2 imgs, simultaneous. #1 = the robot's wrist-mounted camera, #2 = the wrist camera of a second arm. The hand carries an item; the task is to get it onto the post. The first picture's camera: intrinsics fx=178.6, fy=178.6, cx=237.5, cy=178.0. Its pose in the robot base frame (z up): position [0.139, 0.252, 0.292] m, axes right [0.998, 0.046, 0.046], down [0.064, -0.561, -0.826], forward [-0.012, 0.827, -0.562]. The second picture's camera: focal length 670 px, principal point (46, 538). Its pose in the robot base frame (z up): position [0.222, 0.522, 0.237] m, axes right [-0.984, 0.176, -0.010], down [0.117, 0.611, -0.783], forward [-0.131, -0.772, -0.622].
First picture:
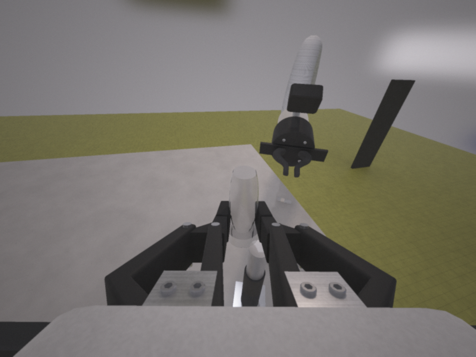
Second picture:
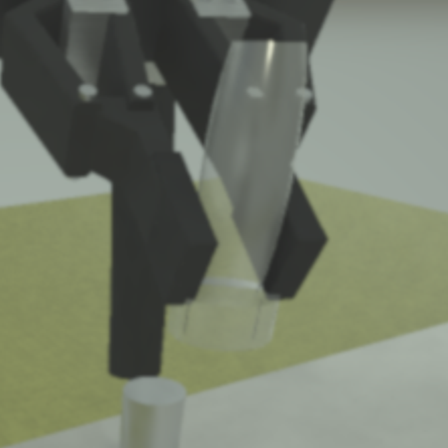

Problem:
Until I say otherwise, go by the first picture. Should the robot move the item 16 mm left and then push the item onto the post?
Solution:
Not yet. That move goes the wrong way. Swing the item's upper end 2.5 degrees away from the camera, pivoting on its bottom. Move the item 16 mm right. Then slide it straight on.
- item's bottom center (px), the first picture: (242, 233)
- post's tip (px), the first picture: (259, 248)
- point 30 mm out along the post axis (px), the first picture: (263, 226)
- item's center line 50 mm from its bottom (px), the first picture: (244, 189)
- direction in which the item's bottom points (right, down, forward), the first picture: [-0.01, 0.80, 0.59]
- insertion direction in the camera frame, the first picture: [-0.05, 0.83, 0.56]
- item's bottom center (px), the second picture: (218, 333)
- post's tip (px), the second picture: (154, 390)
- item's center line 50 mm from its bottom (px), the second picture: (255, 120)
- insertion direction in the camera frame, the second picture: [0.01, 0.78, 0.62]
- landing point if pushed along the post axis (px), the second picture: (210, 388)
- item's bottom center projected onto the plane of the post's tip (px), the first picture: (241, 245)
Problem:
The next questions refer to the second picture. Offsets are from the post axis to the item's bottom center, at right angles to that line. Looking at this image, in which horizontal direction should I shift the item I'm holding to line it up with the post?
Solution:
To the left.
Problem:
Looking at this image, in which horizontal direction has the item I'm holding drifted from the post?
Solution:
To the right.
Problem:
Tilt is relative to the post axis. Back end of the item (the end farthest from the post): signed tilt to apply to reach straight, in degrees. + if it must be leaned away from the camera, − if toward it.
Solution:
-2.9°
